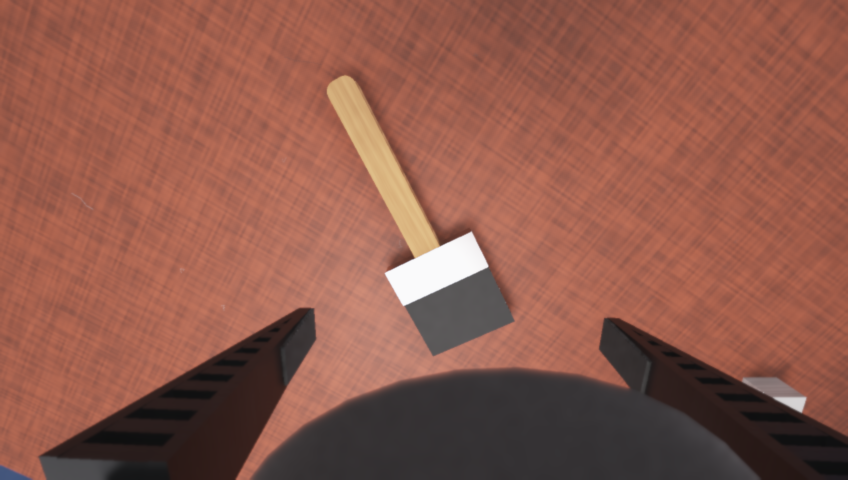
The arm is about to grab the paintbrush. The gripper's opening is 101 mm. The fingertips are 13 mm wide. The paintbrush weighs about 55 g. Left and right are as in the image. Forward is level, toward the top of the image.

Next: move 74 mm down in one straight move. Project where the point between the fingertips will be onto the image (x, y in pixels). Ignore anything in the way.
(448, 262)

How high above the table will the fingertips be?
44 mm

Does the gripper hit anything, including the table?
No.
